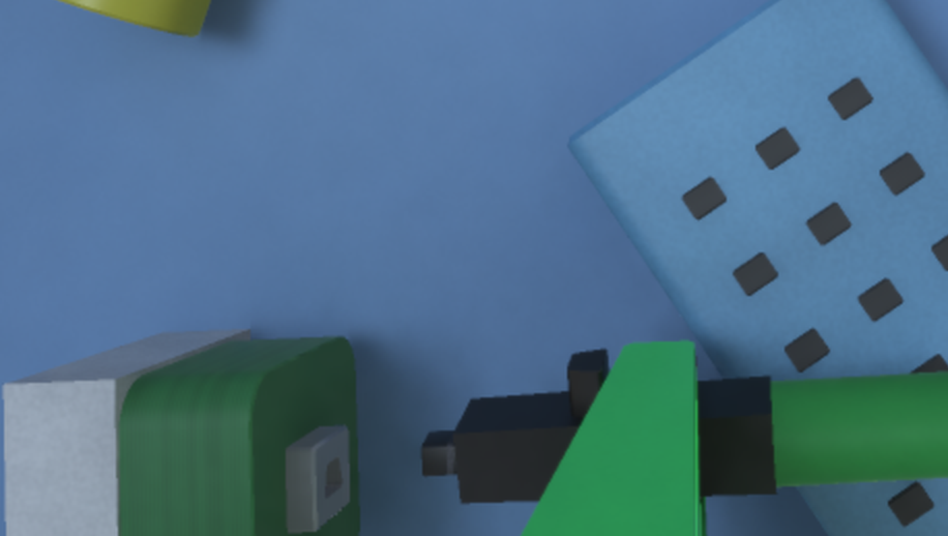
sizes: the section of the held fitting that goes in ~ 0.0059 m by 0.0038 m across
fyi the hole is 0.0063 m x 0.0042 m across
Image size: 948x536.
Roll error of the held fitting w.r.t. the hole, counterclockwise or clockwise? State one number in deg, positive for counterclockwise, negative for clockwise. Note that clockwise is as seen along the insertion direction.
14

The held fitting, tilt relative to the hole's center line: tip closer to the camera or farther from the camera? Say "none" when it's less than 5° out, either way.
none

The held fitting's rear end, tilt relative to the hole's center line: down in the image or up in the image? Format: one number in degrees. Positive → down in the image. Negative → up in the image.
-1

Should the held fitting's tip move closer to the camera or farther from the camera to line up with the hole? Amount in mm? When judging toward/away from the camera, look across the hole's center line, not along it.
11 mm farther

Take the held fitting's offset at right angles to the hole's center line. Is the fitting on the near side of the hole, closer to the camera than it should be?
Yes
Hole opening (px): [333, 476]
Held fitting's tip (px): [427, 451]
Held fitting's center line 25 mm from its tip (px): [630, 440]
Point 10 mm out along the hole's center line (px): [409, 473]
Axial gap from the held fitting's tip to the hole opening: 15 mm
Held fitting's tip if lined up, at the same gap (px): [449, 471]
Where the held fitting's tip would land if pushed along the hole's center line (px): [303, 457]
